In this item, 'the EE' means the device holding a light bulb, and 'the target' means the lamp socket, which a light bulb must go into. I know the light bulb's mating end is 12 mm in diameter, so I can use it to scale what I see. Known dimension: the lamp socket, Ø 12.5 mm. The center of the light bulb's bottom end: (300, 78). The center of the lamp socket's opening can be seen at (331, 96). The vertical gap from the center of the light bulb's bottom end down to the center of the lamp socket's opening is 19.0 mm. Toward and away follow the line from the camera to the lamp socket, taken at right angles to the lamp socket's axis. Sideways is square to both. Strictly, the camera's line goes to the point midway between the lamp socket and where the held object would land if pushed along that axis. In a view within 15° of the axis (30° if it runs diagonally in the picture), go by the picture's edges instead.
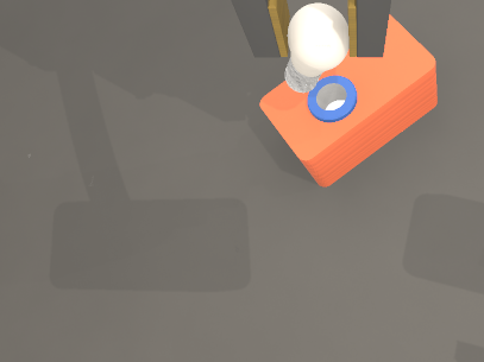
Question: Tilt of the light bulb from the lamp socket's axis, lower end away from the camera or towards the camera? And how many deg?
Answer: Away, 19°
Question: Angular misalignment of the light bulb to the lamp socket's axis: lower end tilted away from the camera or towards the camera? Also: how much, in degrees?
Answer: Away, 19°
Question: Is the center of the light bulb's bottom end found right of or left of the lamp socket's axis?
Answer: Left
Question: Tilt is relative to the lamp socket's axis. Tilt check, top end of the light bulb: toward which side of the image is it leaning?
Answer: Right
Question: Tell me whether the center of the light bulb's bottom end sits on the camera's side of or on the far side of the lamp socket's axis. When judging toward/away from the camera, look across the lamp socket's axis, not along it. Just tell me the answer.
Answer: Camera's side
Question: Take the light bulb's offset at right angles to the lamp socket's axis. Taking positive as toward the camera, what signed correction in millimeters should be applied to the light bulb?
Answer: -1 mm
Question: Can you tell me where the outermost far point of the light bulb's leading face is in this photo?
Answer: (295, 63)
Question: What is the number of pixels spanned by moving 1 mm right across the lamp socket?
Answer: 2.5
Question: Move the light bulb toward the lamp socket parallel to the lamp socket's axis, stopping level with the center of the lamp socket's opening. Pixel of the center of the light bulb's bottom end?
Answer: (315, 107)
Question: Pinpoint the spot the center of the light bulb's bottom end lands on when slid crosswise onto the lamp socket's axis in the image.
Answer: (317, 66)
